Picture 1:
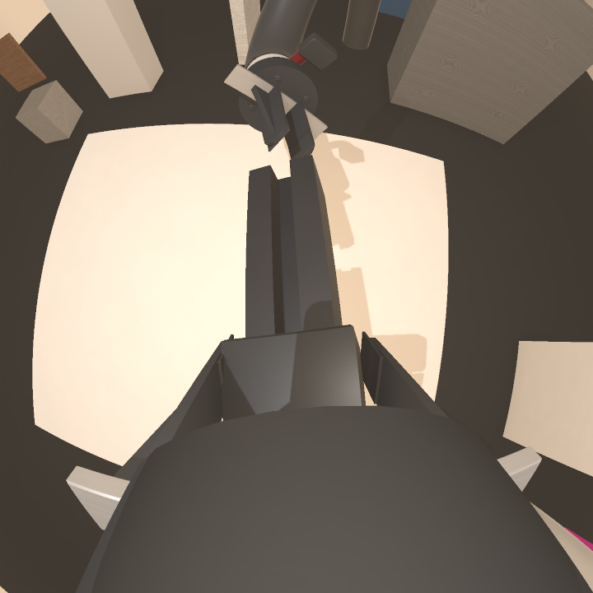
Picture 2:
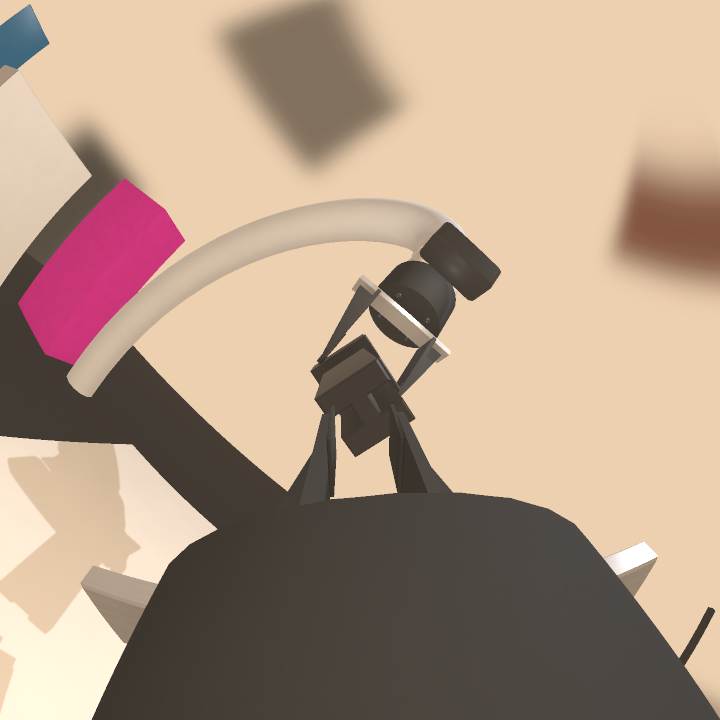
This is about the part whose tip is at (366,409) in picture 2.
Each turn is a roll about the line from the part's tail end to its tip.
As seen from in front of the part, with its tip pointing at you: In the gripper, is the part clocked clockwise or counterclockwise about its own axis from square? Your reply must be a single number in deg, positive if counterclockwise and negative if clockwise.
-16

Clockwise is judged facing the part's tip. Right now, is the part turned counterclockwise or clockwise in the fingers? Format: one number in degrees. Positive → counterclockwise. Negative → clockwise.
-16

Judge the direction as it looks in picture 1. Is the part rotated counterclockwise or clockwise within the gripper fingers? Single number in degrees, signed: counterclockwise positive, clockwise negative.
16

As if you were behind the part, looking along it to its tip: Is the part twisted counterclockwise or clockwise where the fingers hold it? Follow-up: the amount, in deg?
counterclockwise, 16°
